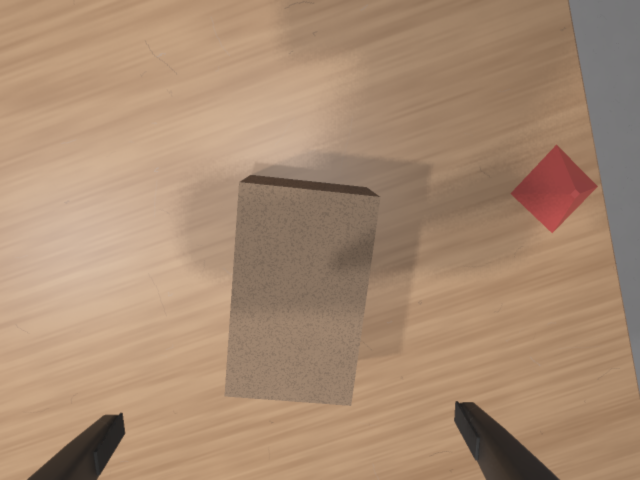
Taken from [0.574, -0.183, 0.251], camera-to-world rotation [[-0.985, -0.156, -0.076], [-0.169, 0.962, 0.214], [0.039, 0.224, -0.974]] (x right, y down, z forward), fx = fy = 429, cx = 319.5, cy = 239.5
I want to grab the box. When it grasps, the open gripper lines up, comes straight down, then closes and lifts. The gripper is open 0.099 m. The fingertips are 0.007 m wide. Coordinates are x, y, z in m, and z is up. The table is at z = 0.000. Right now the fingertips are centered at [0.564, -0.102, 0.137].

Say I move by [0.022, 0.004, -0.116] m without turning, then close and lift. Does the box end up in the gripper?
No.

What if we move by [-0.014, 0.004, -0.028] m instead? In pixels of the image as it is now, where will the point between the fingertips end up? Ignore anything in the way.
[330, 384]

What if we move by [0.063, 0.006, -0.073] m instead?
[157, 311]

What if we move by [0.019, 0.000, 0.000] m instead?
[227, 408]

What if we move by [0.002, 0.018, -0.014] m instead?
[279, 435]

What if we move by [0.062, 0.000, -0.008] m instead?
[93, 375]

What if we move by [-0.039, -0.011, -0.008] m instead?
[417, 386]
